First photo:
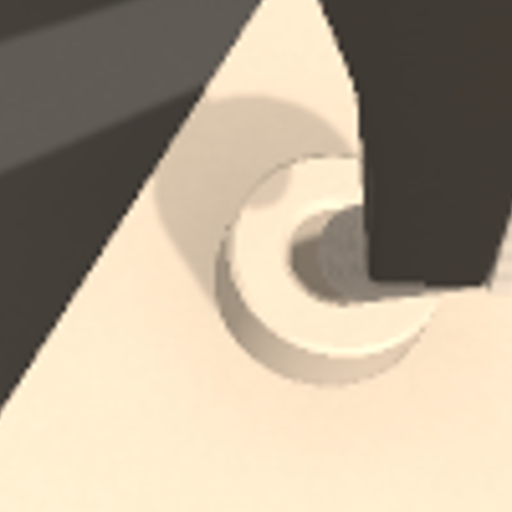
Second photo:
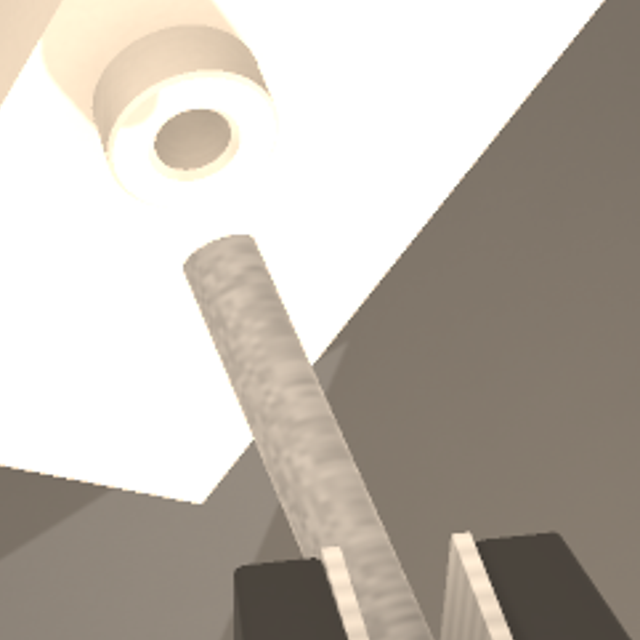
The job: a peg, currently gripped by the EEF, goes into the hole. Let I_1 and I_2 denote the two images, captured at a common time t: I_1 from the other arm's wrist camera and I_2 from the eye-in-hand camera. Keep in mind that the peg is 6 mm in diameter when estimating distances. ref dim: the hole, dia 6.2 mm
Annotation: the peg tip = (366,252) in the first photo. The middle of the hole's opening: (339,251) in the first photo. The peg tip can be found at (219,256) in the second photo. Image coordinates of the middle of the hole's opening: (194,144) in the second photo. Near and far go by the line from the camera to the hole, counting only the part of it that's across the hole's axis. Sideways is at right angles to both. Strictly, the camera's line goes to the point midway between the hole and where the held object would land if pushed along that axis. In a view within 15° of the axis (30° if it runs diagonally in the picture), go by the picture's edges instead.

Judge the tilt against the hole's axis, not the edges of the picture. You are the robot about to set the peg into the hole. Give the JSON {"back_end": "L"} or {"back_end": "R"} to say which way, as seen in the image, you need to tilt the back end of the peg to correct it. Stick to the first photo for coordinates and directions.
{"back_end": "L"}
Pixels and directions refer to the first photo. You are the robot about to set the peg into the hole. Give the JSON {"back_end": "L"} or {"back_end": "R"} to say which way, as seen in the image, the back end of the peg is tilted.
{"back_end": "R"}
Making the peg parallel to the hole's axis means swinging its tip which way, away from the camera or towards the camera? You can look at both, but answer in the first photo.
Towards
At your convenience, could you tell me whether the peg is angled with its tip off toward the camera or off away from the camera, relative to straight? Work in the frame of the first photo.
Away
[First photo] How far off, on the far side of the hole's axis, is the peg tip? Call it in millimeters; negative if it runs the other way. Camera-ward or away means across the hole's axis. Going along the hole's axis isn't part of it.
-3
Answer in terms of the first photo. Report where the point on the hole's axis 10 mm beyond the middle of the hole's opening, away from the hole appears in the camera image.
(369,191)
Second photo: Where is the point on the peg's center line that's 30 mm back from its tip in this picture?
(378,621)
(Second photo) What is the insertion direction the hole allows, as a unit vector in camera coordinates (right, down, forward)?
[-0.19, -0.68, 0.71]
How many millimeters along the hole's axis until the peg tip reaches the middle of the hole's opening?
9 mm
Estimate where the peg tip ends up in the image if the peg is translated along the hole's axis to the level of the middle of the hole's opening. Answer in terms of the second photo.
(192,179)
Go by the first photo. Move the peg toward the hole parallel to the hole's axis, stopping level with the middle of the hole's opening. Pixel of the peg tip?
(338,304)
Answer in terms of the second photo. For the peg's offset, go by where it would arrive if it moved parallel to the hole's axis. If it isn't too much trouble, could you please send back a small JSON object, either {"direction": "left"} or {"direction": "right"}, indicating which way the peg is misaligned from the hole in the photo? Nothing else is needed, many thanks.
{"direction": "left"}
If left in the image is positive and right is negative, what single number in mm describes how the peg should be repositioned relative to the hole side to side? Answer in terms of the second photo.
-1 mm
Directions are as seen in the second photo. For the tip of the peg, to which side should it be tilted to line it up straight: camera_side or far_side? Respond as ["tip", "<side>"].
["tip", "far_side"]
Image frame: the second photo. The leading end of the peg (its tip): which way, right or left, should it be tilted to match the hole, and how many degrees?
Right, 4°
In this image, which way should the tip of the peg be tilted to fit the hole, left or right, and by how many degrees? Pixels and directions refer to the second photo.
Right, 4 degrees
